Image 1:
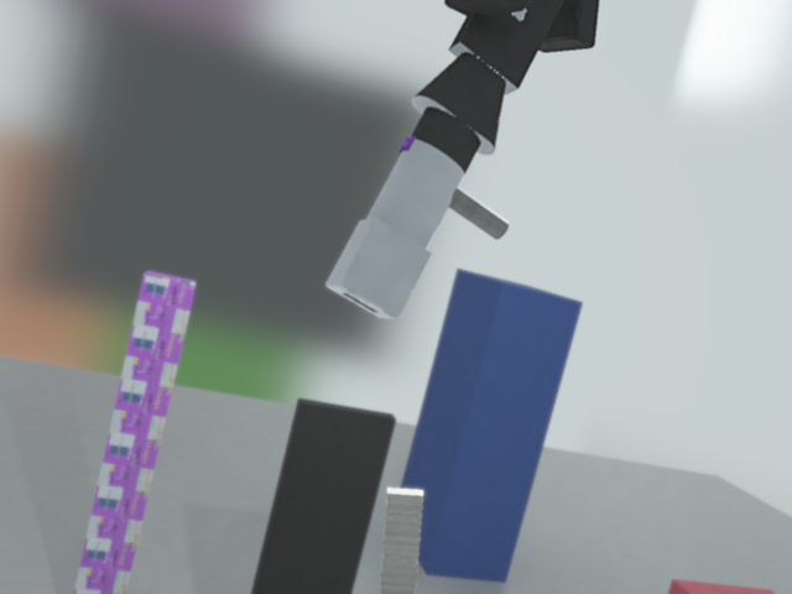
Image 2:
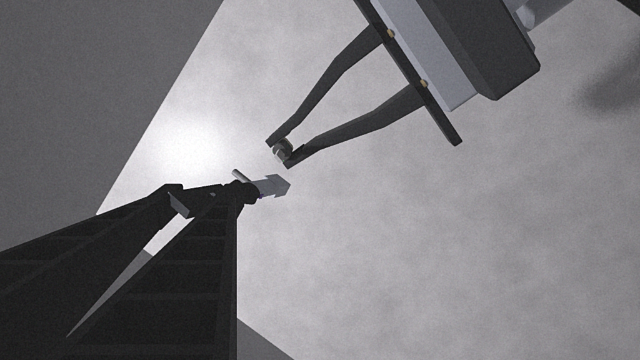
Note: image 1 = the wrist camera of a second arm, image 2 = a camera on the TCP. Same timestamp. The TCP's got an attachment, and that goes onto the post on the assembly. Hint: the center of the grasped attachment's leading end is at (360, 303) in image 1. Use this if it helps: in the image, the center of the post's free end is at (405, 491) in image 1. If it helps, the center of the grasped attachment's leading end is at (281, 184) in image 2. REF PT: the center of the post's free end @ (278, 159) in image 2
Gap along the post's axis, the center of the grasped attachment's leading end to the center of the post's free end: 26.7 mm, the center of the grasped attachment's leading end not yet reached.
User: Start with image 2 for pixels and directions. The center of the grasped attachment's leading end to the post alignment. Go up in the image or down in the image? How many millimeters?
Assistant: up, 7.5 mm
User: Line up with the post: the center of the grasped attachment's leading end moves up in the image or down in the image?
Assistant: up
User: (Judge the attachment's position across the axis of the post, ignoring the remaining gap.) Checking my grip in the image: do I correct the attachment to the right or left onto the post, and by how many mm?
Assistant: Left, 4.0 mm
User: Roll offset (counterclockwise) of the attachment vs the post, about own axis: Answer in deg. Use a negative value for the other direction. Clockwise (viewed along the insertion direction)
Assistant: +21
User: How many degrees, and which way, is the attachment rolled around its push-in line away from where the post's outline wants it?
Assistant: 21° counterclockwise.
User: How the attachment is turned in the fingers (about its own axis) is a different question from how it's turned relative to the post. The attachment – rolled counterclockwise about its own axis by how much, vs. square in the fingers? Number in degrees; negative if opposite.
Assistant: -31
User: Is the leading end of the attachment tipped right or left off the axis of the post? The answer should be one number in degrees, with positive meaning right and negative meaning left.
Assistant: +27
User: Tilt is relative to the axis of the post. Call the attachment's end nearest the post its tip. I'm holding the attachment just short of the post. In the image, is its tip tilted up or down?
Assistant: Down
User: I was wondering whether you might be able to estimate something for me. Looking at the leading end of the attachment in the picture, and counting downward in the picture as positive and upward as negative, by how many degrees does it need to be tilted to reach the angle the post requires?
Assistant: -7°
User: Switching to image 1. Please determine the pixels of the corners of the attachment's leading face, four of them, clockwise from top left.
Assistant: (323, 285), (339, 285), (398, 321), (380, 318)
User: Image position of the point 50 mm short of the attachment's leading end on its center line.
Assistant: (509, 20)
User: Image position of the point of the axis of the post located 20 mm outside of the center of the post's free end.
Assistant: (415, 355)
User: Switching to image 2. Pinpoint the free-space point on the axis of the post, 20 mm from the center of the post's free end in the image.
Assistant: (274, 167)
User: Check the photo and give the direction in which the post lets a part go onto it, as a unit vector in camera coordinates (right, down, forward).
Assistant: [-0.01, -0.26, 0.97]
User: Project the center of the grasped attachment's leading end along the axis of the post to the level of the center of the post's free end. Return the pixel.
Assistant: (285, 172)
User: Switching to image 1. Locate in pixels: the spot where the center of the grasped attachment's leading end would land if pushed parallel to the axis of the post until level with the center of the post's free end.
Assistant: (348, 483)
